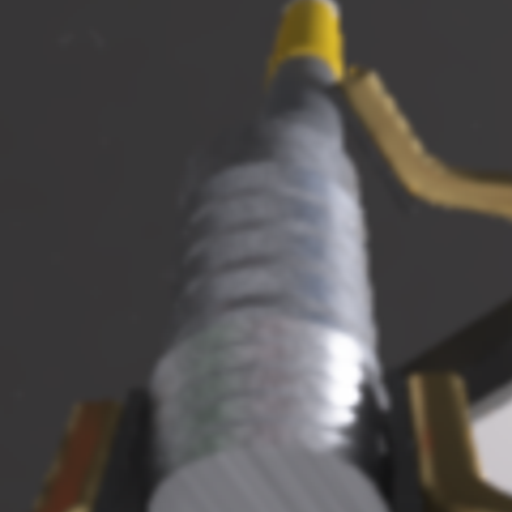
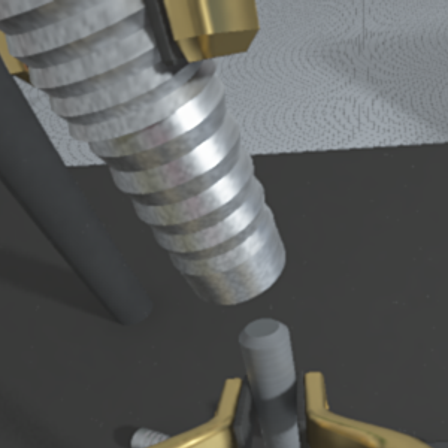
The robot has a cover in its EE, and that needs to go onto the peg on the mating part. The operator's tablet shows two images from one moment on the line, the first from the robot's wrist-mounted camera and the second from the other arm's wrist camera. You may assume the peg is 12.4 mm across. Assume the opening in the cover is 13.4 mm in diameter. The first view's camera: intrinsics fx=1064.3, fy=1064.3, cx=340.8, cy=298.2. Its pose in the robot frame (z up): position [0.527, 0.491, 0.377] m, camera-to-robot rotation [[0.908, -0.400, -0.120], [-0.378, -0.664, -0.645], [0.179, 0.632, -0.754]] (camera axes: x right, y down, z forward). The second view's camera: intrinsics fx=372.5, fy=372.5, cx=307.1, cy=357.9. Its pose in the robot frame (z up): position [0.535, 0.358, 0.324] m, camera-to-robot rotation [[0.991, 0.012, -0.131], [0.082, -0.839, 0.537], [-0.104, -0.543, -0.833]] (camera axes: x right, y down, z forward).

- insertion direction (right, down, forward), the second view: [0.10, 0.80, 0.59]
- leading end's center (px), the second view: (238, 267)
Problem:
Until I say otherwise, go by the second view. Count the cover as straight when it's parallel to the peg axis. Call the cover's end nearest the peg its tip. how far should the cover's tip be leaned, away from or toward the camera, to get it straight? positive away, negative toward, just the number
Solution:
-17°
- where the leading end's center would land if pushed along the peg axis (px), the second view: (251, 325)
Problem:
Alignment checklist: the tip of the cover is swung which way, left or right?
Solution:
right
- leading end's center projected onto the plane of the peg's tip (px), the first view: (275, 161)
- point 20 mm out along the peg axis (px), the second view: (246, 247)
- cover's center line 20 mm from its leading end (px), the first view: (270, 302)
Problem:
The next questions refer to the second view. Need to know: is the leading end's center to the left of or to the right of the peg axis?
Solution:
left
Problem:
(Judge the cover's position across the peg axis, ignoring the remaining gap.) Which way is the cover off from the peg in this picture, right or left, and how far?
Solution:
Left, 2.5 mm
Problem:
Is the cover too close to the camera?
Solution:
No.
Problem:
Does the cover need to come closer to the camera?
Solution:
Yes.
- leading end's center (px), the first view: (269, 192)
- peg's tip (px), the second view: (262, 327)
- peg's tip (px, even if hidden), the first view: (297, 158)
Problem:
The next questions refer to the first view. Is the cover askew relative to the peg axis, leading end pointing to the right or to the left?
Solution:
left
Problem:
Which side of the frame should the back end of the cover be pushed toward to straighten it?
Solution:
Left
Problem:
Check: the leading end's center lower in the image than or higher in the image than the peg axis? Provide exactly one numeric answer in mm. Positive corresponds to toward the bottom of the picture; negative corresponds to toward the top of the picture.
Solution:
+0.4
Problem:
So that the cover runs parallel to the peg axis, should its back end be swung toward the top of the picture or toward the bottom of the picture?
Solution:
up
